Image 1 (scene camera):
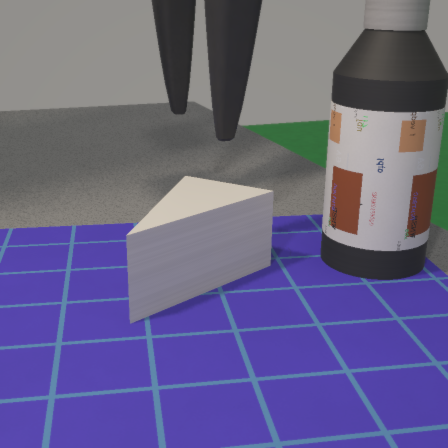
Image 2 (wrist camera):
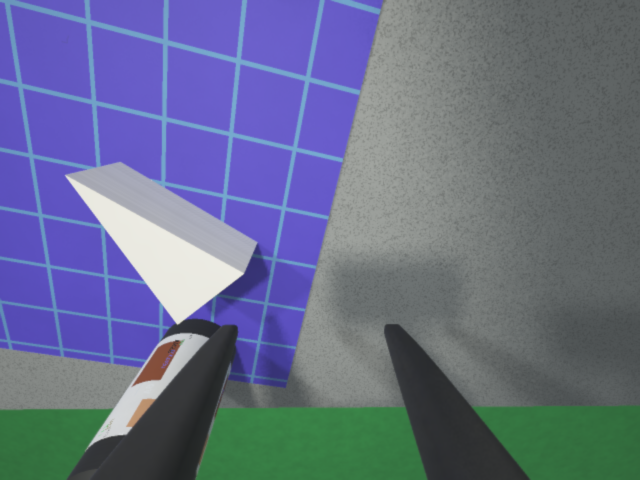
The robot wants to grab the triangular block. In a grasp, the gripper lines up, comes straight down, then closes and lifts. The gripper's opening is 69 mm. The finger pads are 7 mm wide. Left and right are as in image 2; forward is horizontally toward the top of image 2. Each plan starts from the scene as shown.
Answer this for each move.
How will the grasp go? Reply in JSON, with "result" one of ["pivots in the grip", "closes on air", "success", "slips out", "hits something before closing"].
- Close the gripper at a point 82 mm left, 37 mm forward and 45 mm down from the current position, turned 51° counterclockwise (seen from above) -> {"result": "success"}
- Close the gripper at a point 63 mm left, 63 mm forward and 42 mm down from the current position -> {"result": "hits something before closing"}
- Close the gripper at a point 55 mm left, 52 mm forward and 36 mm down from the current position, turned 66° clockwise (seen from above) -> {"result": "hits something before closing"}
